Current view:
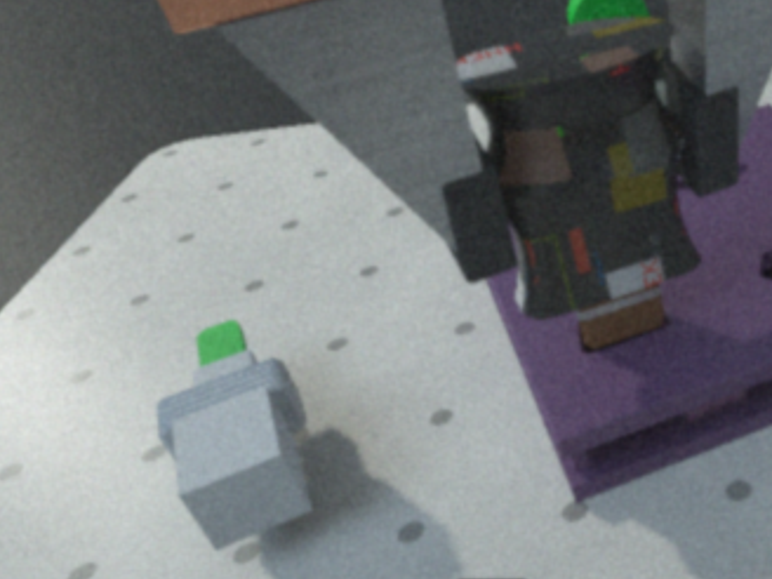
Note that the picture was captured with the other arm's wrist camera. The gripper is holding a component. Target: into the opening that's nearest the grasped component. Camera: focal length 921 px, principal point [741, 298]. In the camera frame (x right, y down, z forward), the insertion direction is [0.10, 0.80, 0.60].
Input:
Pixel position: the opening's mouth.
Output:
[620, 324]

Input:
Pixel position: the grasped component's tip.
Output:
[620, 325]

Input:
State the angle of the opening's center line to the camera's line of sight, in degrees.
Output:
53°

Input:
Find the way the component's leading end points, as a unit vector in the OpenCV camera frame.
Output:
[0.09, 0.80, 0.59]

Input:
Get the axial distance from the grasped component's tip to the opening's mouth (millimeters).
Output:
0.2 mm

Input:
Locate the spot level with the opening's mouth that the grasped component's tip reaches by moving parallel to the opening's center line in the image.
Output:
[621, 326]

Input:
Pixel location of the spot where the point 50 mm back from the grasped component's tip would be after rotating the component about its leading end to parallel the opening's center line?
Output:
[573, 116]

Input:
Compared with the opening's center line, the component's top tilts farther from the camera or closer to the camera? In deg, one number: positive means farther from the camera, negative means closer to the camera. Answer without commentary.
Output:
0

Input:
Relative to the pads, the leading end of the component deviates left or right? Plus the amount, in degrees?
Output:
Left, 1°
